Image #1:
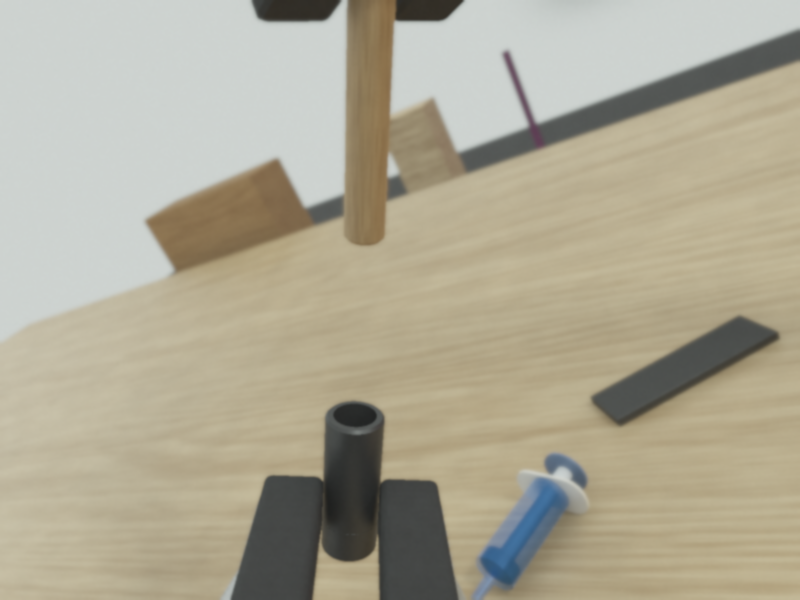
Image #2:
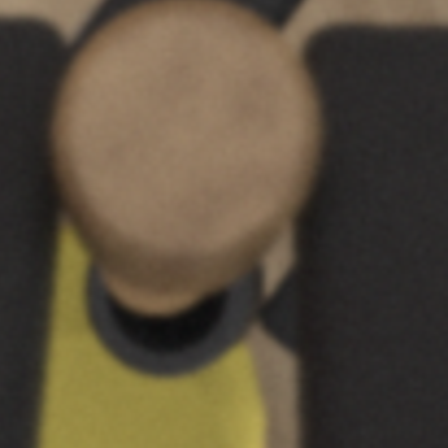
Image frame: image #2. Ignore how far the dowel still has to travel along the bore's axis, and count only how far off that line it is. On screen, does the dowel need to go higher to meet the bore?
No

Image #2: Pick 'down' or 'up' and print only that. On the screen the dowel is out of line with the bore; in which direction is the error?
up

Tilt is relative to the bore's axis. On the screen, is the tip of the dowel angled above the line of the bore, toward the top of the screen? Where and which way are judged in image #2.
No

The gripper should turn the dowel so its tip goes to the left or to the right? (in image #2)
So the tip goes to the right.

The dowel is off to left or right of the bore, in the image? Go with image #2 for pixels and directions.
Right
